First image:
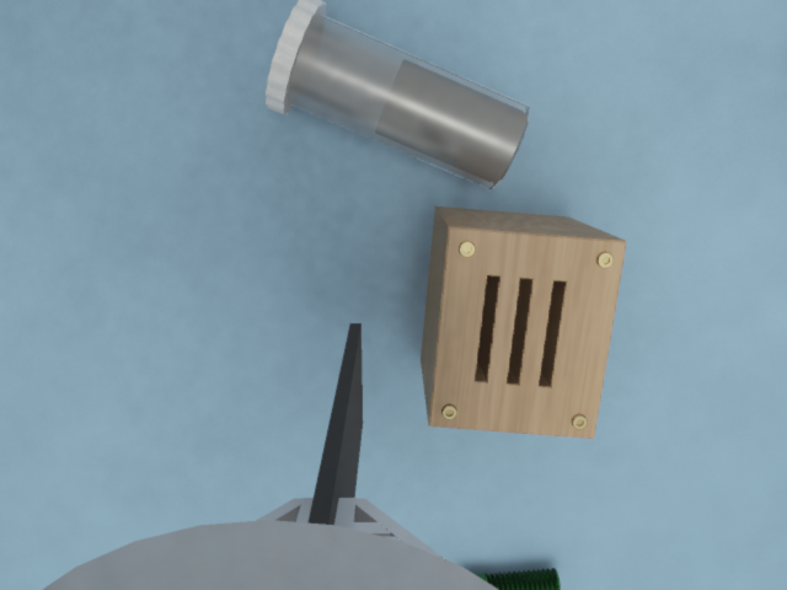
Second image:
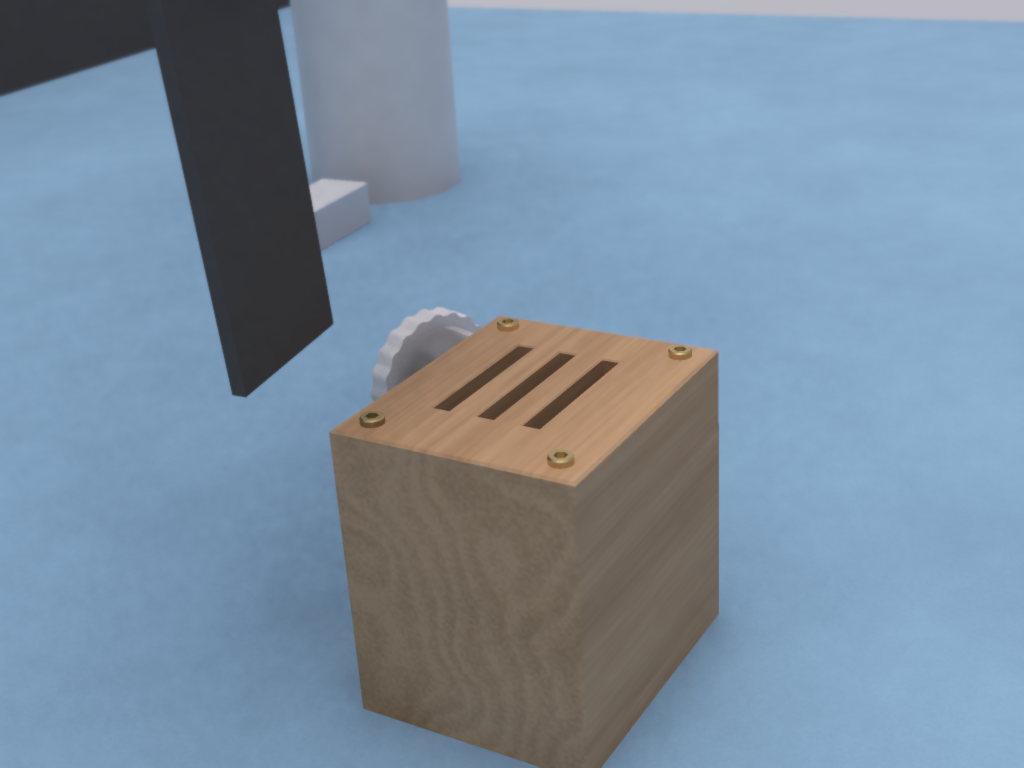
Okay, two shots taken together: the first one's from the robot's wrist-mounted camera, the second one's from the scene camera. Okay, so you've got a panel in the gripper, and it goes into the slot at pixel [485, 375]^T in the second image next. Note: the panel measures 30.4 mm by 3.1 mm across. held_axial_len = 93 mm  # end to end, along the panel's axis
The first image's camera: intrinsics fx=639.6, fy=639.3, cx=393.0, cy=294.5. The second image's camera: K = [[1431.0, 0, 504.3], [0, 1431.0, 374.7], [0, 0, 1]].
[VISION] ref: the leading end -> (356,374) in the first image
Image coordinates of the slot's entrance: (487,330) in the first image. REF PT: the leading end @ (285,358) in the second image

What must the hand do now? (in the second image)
Tilt the panel's rear end 2.9 degrees right and 3.8 degrees away from the camera, pivoting on its leading end. Turn it 4.6 degrees clockwise, as seen from its rear end. Move the panel 36.9 mm right and 9.6 mm towards the camera. Then push it straight in.

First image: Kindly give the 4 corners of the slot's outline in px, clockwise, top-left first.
(487,275), (499,276), (487,382), (474,381)

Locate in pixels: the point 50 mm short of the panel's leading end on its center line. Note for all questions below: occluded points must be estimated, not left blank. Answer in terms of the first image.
(341,478)

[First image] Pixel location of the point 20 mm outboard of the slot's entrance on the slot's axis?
(498,352)

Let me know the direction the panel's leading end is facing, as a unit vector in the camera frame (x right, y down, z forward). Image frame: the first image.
[0.01, -0.31, 0.95]

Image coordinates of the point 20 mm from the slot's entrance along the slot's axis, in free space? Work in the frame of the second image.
(478,274)

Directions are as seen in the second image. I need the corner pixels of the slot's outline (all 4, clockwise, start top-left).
(432,407), (518,344), (533,347), (449,410)

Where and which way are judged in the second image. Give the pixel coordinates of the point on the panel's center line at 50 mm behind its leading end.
(234,103)

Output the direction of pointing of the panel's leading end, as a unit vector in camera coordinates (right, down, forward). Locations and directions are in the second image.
[0.10, 0.88, 0.47]

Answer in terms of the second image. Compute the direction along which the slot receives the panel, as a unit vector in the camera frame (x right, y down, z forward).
[0.06, 0.91, 0.40]

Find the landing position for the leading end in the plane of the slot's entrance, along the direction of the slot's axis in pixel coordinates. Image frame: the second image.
(287,375)

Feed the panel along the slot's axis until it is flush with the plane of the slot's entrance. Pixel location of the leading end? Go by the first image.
(357,369)

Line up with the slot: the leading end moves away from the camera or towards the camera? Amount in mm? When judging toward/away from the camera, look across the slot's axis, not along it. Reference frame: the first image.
Towards, 6.7 mm

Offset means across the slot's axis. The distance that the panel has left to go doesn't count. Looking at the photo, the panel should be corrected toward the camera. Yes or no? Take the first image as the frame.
Yes
